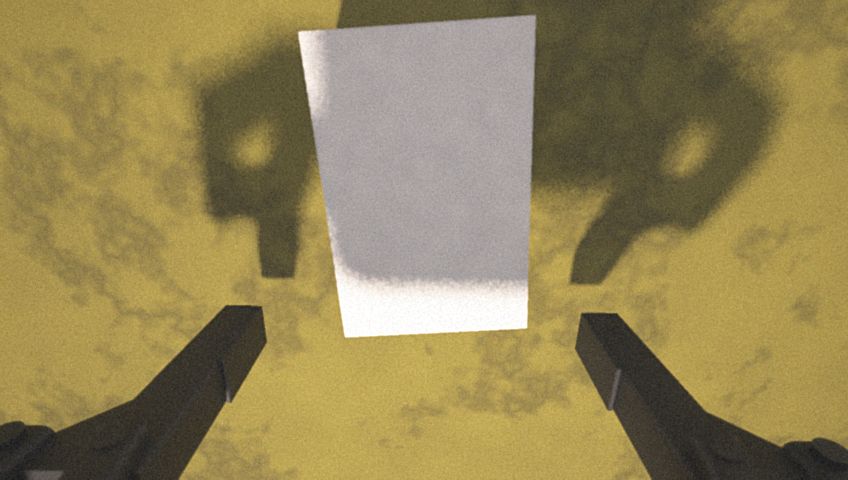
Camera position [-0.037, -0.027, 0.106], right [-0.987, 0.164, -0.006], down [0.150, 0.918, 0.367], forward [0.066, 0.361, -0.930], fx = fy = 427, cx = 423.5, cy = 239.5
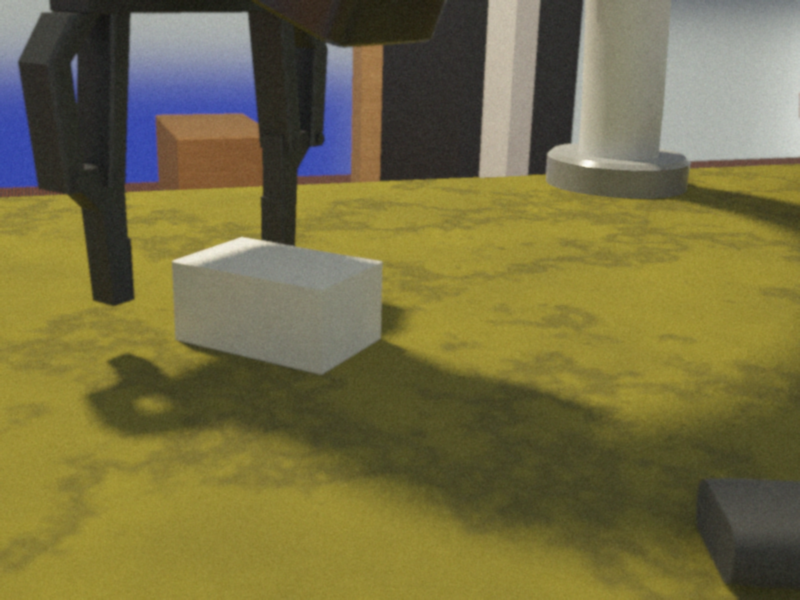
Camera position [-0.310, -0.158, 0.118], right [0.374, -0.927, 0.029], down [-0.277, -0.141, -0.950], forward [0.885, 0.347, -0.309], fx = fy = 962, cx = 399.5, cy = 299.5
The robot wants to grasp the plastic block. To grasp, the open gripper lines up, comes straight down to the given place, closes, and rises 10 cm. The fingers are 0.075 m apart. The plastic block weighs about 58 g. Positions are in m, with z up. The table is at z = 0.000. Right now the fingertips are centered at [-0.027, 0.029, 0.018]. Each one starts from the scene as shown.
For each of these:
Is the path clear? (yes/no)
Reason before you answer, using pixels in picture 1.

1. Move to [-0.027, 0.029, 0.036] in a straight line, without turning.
Path of the gripper's tip: [421, 327] to [420, 378]
Height above the table: 0.018 m to 0.036 m
Nothing is in the way.
Answer: yes

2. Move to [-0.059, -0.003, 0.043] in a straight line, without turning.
Path of the gripper's tip: [421, 327] to [588, 211]
Height above the table: 0.018 m to 0.043 m
Nothing is in the way.
Answer: yes

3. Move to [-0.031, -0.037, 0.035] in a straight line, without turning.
Path of the gripper's tip: [421, 327] to [375, 5]
Height above the table: 0.018 m to 0.035 m
Nothing is in the way.
Answer: yes
